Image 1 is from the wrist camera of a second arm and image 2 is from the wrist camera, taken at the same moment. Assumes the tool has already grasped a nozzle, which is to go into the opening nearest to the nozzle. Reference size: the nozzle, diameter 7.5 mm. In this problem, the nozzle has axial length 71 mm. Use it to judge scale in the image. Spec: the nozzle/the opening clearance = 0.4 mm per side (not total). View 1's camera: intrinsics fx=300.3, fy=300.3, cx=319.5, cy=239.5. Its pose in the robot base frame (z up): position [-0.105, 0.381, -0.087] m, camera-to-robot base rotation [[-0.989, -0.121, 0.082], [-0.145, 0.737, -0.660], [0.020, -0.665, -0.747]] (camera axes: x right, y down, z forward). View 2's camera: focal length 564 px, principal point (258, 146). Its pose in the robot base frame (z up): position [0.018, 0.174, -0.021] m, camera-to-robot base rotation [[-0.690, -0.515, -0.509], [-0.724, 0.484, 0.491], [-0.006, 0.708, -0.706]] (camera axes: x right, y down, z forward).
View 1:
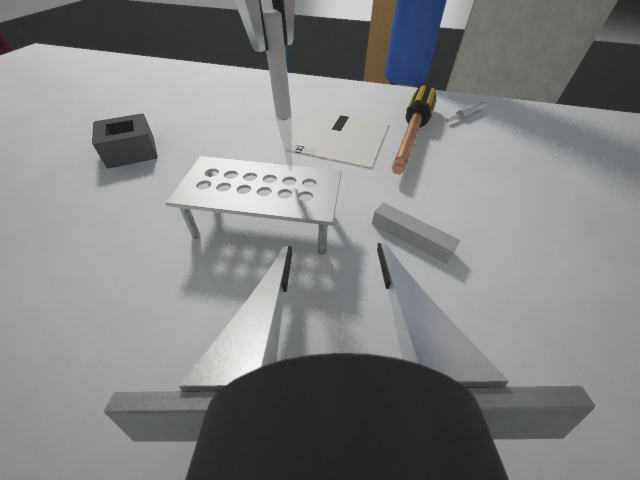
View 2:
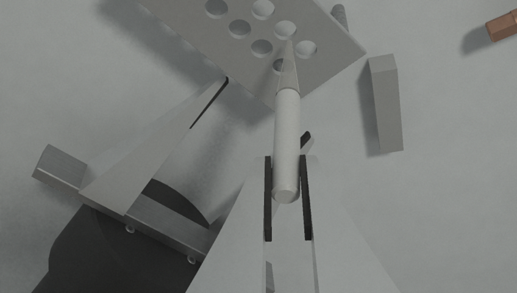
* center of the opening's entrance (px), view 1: (289, 180)
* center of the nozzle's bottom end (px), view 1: (290, 169)
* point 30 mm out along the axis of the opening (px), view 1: (285, 131)
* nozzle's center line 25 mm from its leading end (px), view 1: (285, 127)
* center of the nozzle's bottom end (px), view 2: (289, 41)
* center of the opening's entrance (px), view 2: (285, 30)
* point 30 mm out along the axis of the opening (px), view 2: (287, 83)
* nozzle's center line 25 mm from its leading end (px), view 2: (288, 85)
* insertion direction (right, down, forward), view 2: [0.01, -0.71, 0.71]
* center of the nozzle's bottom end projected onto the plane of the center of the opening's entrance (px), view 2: (288, 30)
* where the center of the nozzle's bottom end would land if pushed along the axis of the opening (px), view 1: (291, 179)
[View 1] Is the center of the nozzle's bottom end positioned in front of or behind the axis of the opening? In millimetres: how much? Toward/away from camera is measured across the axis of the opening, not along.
behind, 0.8 mm
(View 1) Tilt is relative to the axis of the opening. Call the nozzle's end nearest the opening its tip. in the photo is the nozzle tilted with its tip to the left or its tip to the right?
right
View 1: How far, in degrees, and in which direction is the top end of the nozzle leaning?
2.8° to the left
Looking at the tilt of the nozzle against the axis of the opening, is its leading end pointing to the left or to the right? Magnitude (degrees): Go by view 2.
right, 2.6°
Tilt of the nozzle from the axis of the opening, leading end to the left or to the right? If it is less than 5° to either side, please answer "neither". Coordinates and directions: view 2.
neither
